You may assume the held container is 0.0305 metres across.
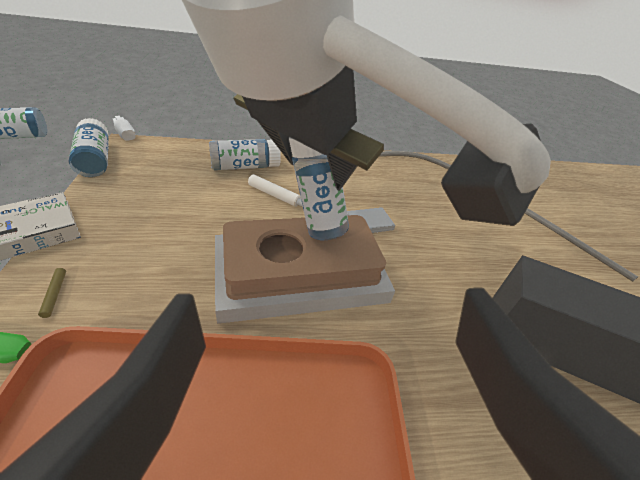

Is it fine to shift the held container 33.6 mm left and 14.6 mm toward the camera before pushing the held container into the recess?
Not yet. Tilt the held container's top 17° right and 14° toward the camera, pivoting on its bottom. Then make that move, and guide it straight in.
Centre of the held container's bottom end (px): (329, 231)
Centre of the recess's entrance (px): (281, 245)
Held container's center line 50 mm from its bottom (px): (316, 166)
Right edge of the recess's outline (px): (303, 247)
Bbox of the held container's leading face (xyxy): [311, 224, 346, 240]
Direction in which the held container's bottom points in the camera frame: [0.18, 0.88, 0.45]
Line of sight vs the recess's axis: 47°
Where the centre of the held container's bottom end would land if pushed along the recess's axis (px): (328, 237)
